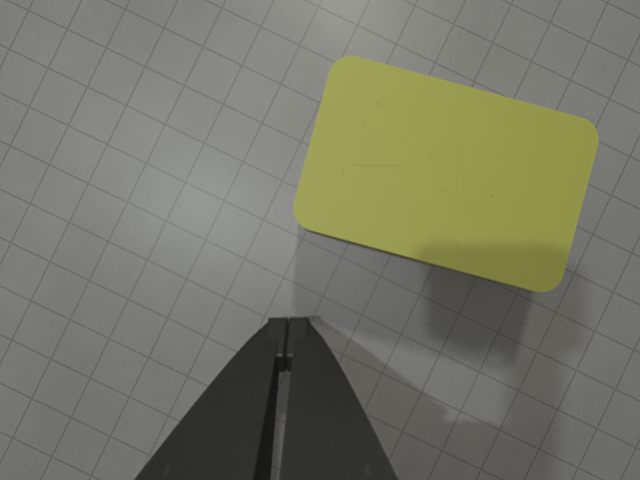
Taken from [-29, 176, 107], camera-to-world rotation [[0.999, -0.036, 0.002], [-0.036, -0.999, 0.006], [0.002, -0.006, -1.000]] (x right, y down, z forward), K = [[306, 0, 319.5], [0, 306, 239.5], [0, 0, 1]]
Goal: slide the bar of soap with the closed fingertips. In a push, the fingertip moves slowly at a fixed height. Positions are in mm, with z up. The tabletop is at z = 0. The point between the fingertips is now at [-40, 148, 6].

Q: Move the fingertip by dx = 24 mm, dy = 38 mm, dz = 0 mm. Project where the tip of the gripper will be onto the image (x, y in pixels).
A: [356, 207]

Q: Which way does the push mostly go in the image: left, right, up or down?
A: up

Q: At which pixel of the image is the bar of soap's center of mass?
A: [431, 181]

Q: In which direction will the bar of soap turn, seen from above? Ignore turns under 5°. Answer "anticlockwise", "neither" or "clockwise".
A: clockwise

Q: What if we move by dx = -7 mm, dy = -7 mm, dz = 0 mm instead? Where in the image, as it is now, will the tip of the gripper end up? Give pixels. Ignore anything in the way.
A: [270, 348]

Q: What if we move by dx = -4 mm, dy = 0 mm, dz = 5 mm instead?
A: [275, 329]
